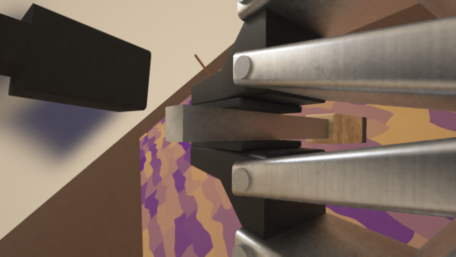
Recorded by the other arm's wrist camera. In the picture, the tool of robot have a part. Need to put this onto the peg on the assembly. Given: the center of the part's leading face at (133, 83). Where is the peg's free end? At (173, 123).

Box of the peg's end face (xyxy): [165, 104, 183, 142]
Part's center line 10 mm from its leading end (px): (82, 69)
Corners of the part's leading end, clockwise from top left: (122, 61), (152, 50), (147, 110), (117, 112)
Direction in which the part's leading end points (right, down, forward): [0.62, 0.09, 0.78]
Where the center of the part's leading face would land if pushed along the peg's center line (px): (164, 88)
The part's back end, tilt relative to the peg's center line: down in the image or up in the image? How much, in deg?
5.6° up
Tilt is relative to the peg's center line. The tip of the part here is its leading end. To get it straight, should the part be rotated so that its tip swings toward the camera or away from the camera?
Toward the camera
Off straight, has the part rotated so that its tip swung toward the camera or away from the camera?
Away from the camera
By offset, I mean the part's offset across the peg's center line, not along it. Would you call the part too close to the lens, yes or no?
No
